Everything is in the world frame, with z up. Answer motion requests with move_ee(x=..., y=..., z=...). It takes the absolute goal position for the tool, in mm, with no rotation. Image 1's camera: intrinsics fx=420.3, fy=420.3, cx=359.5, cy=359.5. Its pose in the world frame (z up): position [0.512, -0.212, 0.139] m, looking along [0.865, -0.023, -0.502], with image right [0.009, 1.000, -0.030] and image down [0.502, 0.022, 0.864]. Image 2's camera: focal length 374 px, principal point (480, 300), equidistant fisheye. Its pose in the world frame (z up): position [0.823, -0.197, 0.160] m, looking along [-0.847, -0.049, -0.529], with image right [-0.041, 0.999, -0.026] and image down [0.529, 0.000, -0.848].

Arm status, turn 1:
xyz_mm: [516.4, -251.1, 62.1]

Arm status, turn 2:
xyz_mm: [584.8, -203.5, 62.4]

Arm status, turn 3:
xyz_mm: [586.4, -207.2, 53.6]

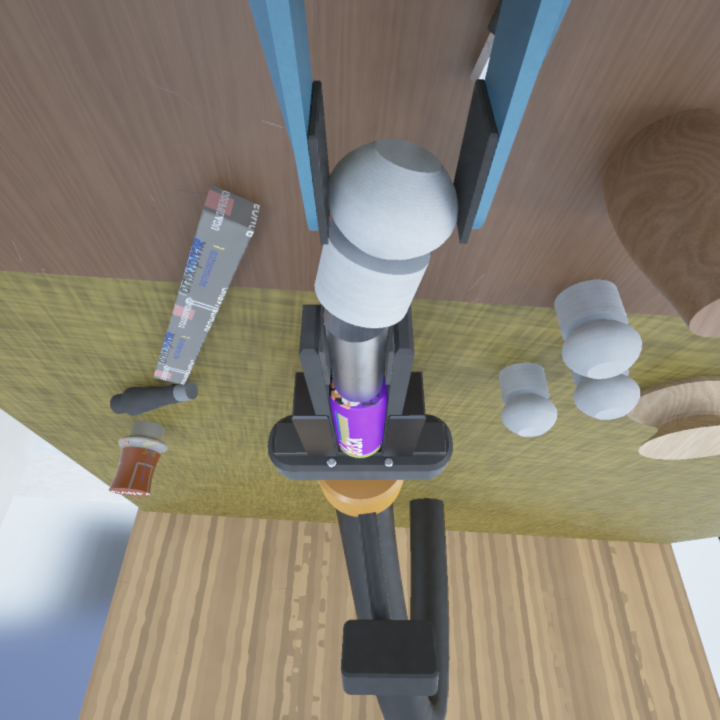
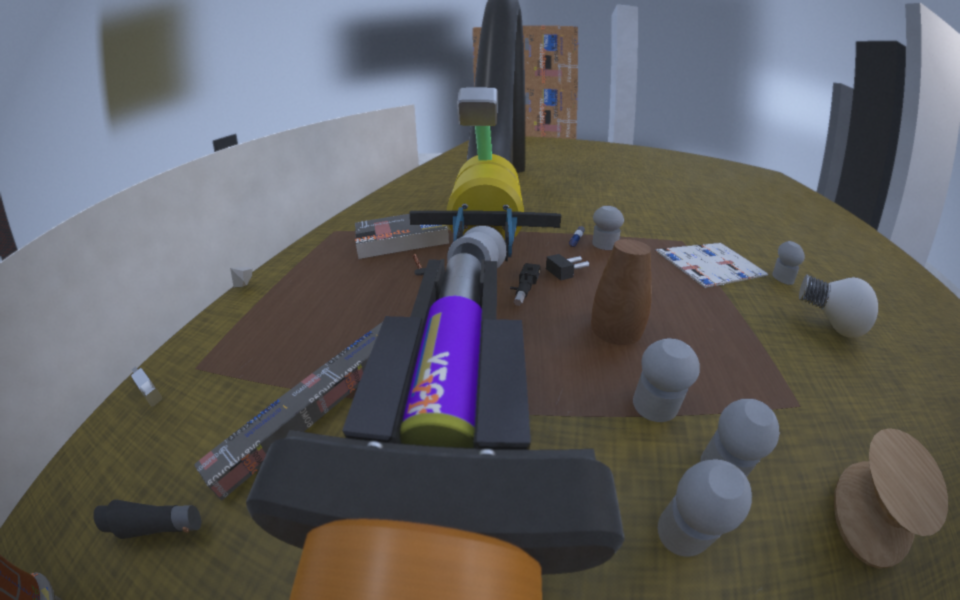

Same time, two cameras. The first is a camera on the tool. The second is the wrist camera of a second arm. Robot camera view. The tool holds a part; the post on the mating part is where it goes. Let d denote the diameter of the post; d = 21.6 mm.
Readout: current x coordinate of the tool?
586.4
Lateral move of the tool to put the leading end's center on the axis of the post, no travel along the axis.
move_ee(x=586.4, y=-209.1, z=53.2)
